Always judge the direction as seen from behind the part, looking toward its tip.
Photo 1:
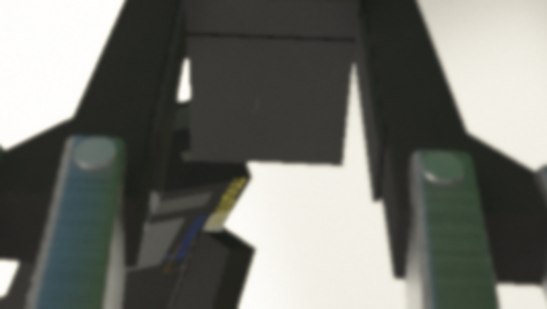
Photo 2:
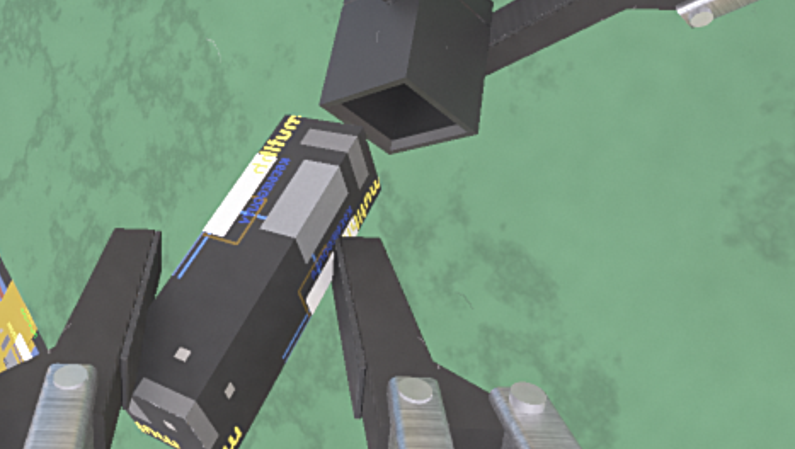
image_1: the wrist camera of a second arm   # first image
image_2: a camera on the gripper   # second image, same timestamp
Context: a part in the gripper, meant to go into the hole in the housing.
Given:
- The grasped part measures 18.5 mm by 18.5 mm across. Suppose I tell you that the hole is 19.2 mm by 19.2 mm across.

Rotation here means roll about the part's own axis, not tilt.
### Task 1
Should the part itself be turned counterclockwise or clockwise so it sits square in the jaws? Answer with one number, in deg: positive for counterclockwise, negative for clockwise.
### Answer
-21.8
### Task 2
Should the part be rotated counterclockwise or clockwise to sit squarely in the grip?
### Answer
clockwise
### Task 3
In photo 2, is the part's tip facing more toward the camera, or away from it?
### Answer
away
